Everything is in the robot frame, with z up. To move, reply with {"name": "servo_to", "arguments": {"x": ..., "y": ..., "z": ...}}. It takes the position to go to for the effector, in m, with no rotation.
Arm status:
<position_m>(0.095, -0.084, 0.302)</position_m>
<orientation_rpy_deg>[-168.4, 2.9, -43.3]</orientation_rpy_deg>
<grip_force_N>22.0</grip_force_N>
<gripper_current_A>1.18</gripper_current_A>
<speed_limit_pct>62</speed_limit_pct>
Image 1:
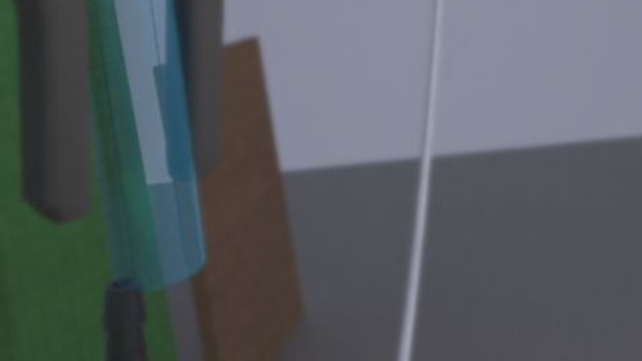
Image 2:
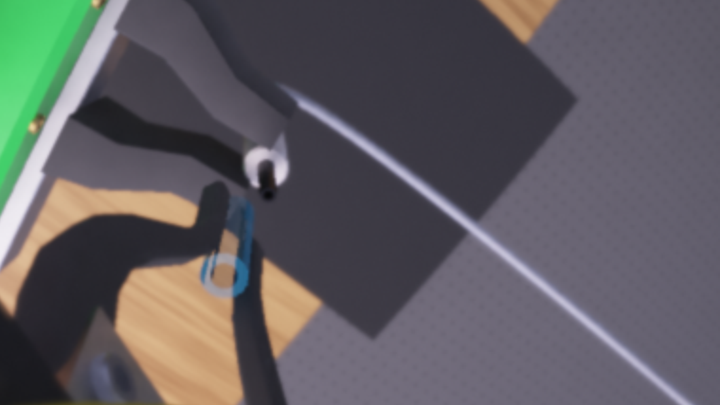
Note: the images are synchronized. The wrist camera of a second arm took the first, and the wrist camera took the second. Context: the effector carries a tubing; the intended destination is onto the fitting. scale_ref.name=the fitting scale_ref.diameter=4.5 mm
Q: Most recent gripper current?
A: 1.18 A
